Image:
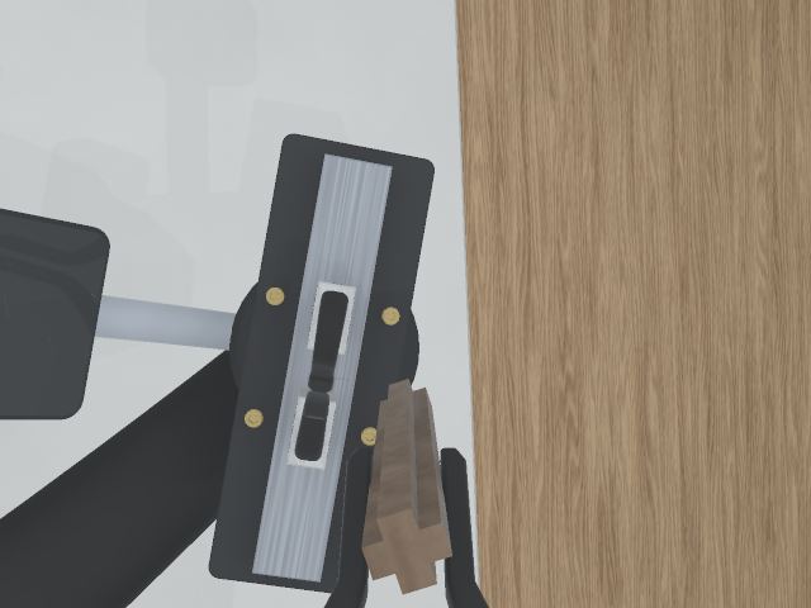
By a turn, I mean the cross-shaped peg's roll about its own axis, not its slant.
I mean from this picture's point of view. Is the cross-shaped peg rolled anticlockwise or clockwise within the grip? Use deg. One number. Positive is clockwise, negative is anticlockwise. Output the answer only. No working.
-18
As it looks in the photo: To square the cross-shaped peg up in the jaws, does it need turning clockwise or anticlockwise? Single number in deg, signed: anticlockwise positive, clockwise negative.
-18
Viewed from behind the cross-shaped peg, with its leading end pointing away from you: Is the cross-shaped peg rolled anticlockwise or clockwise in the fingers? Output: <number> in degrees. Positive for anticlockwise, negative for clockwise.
18
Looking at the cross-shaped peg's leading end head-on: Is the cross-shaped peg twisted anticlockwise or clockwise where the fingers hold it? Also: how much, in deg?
18° clockwise
